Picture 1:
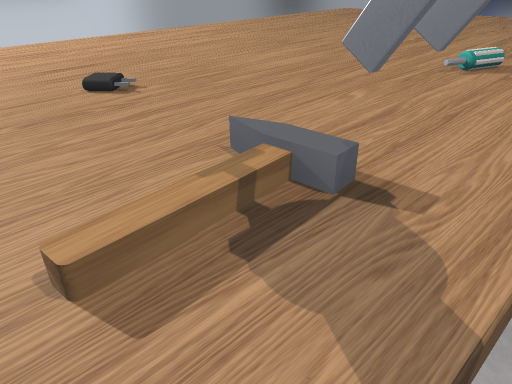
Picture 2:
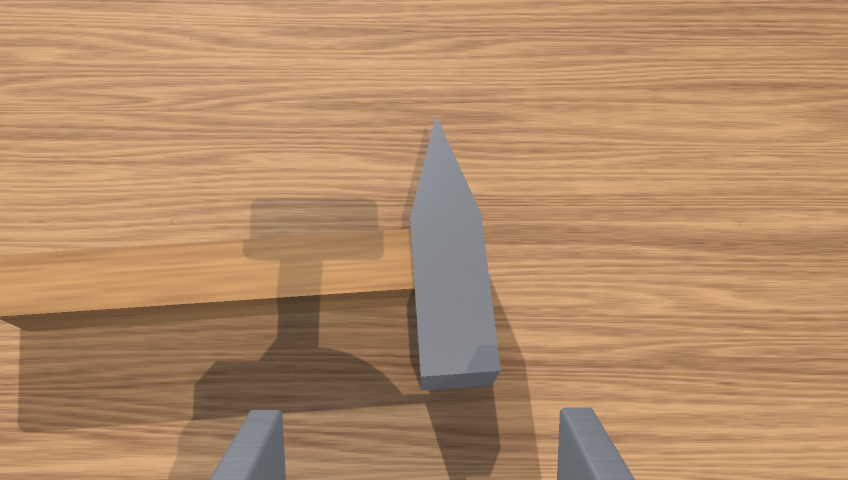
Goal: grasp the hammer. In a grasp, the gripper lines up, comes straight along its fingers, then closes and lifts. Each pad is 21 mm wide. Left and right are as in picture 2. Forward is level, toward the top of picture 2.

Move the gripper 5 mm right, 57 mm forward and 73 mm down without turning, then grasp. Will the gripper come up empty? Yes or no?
No

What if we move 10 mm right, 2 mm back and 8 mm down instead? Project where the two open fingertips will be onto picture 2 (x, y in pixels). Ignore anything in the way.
[332, 462] and [592, 460]
